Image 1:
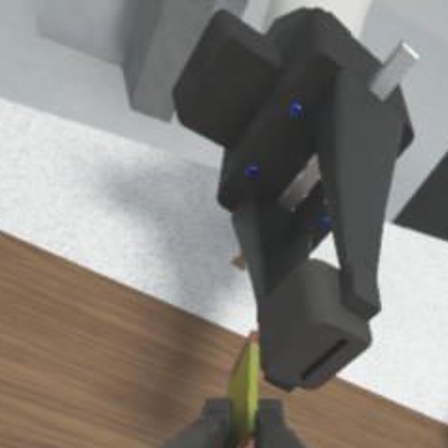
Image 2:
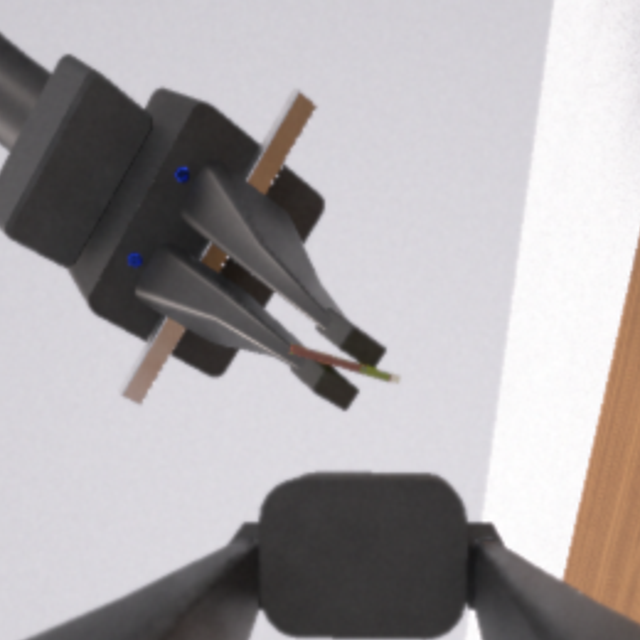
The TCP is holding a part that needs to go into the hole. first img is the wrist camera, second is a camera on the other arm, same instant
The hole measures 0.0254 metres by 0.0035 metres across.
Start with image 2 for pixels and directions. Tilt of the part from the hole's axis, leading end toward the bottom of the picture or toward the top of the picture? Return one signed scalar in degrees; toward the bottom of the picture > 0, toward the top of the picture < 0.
+3.6

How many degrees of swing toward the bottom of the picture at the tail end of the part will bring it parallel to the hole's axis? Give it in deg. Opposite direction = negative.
+3.6

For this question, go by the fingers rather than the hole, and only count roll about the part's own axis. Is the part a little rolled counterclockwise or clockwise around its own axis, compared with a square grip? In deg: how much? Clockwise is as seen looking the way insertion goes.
18.1 degrees clockwise

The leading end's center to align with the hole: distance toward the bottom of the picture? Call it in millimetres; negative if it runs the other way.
+39.9

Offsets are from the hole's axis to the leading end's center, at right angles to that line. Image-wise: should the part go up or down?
Down

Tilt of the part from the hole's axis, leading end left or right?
left

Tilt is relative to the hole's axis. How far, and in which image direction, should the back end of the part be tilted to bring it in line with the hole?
3.0° to the left

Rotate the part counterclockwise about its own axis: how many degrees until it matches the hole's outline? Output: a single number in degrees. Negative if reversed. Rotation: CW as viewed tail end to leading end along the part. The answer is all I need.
-16.4

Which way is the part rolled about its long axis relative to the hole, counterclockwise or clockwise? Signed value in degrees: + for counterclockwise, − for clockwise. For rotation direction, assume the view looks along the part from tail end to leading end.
+16.4

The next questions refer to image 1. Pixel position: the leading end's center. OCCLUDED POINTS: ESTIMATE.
(241, 357)

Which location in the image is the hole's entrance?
(320, 361)

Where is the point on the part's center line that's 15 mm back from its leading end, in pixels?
(239, 401)

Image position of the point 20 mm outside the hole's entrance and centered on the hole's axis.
(328, 408)

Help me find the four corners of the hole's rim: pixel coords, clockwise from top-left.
(294, 379), (341, 337), (349, 341), (301, 382)

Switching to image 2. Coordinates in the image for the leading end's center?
(340, 363)

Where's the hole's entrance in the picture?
(371, 549)

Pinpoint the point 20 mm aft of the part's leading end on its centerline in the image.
(352, 365)

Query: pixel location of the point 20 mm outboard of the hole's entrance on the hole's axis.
(376, 536)

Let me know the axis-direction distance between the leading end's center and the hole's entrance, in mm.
21.9

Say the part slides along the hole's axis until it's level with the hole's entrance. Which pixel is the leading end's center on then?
(330, 352)

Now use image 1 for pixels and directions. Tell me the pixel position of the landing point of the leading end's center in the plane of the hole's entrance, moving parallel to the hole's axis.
(237, 301)

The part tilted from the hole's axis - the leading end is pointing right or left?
right

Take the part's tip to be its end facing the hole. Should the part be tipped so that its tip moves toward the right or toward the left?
Its tip should move toward the left.
